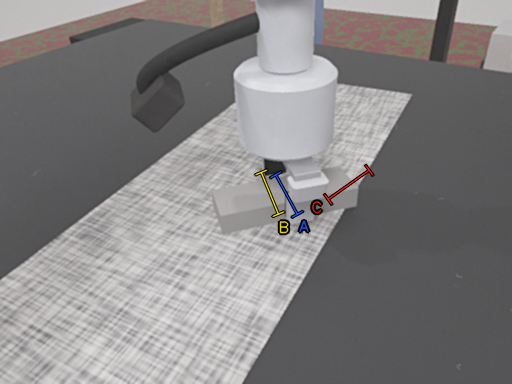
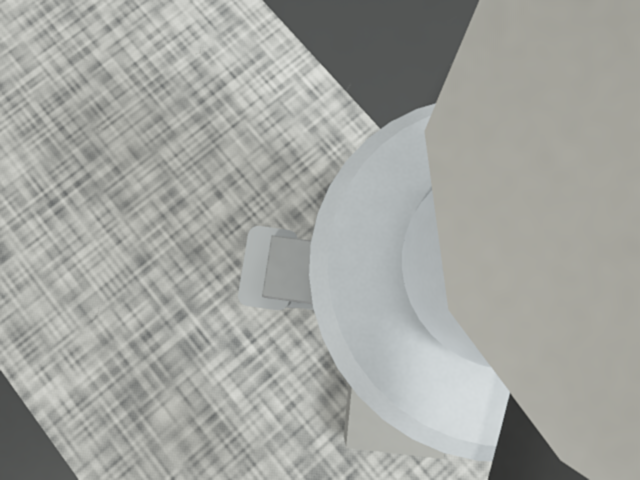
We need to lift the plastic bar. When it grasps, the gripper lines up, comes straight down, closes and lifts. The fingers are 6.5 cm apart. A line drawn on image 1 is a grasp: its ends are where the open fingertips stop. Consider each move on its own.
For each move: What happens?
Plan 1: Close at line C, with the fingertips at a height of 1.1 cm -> A finger hits the plastic bar on the way in.
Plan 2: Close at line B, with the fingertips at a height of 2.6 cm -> The fingers miss it, and close on air.
